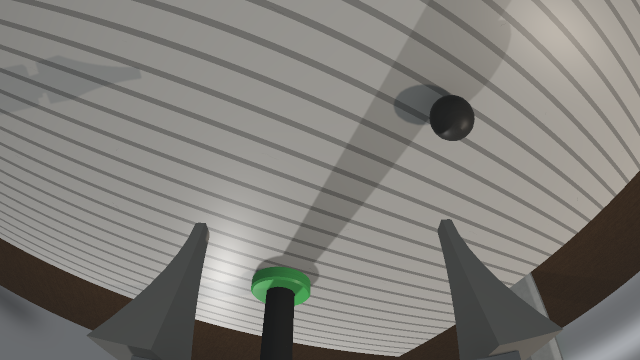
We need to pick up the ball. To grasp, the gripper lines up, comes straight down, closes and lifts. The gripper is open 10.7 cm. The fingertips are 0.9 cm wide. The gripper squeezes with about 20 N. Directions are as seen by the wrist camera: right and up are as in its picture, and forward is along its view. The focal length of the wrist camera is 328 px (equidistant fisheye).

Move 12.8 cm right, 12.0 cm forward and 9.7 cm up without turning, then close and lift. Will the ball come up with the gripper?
No.
